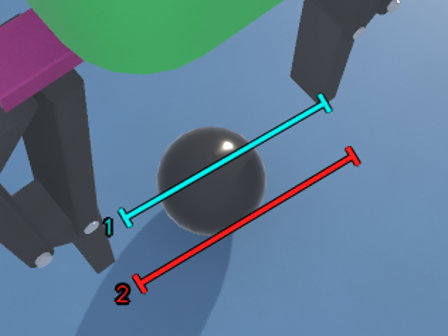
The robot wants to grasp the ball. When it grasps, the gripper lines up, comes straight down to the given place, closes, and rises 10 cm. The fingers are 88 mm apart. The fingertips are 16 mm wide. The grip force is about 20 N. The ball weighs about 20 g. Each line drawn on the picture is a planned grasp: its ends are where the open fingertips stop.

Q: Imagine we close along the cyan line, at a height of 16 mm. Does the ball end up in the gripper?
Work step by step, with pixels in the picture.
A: Open fingertips: (125, 217) and (324, 103)
Way in: clear.
The fingers overlap it by 23 mm from their tips.
Width at the pads: 39 mm
Once gripped, the pads press on it head-on.
Weight: about 20 g
Center of mass: (211, 181), 6 mm horizontally from the middle of where it's gripped
The pads can hold that.
Answer: Yes.
